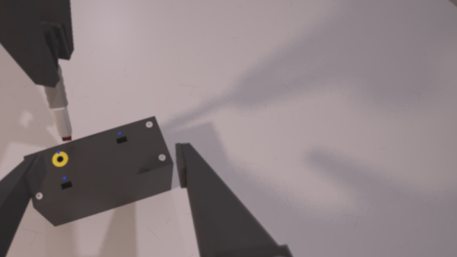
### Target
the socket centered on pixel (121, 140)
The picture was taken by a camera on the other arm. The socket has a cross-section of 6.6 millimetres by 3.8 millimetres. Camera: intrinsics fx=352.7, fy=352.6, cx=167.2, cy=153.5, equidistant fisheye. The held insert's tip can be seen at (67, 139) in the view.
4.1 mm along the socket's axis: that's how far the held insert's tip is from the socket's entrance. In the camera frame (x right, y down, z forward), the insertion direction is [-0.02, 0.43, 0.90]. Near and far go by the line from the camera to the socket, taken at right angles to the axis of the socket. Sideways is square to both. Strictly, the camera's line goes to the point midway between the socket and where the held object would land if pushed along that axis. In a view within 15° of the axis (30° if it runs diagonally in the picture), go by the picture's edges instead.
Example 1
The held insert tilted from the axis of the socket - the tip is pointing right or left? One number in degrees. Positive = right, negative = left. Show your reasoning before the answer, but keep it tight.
Tip at (67, 139)
30 mm back along its center line: (60, 112)
If it were straight, that would be at (55, 113)
The difference has a component of 5.4 px right
At about 1.82 px/mm, that's 5.4 / 1.82 = 3.0 mm
Its rear end leans asin(3.0 / 30) = 6° that way, so its tip points left
Answer: -6
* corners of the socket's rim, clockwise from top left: (115, 139), (126, 135), (127, 141), (117, 144)
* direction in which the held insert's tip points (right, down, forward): [-0.12, 0.45, 0.88]
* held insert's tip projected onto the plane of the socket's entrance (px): (68, 142)
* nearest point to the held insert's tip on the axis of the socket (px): (121, 136)
